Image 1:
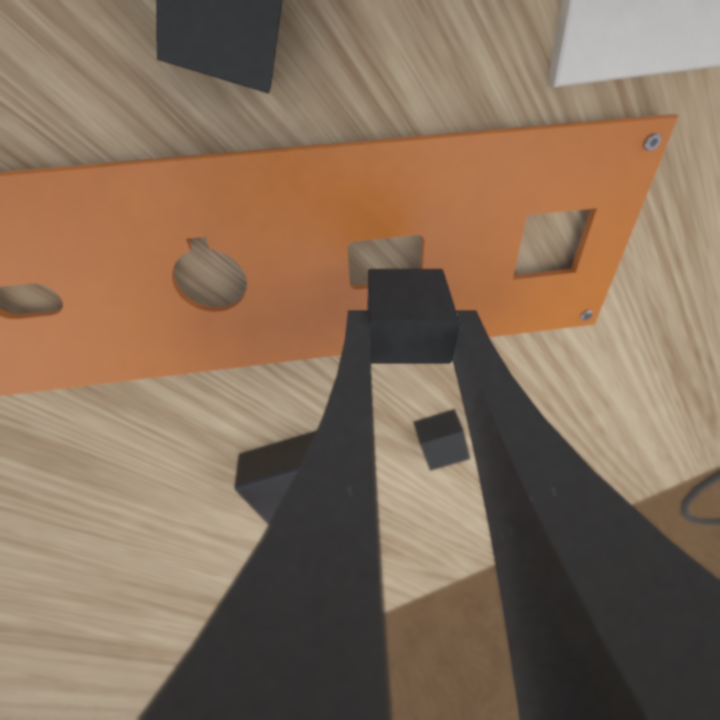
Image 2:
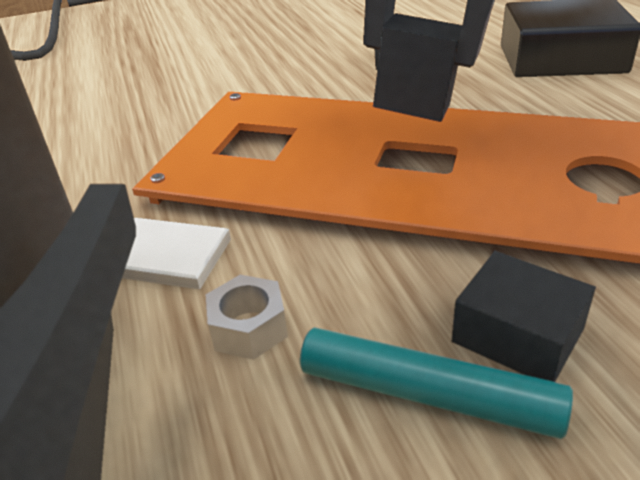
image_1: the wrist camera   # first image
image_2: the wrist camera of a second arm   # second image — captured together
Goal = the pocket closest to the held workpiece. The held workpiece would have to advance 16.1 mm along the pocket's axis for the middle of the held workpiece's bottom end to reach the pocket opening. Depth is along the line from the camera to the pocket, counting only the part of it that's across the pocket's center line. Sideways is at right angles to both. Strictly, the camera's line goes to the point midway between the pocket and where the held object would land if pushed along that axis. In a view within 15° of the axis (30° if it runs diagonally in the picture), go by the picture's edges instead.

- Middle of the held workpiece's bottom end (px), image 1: x=404, y=289
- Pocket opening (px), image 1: x=386, y=263
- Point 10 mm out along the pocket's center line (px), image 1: x=392, y=280
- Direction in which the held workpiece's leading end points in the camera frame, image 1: [0.00, -0.66, 0.75]
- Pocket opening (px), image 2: x=416, y=156
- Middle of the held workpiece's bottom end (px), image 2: x=411, y=105
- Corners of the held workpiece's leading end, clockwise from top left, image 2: x=384, y=89, x=450, y=103, x=441, y=122, x=371, y=107
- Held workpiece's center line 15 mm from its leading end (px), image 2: x=420, y=51
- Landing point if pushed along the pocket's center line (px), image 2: x=410, y=156
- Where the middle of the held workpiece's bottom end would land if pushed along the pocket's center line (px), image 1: x=392, y=261
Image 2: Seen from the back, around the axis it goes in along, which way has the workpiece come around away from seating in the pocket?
Clockwise
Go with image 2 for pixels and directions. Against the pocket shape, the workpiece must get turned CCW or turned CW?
CCW
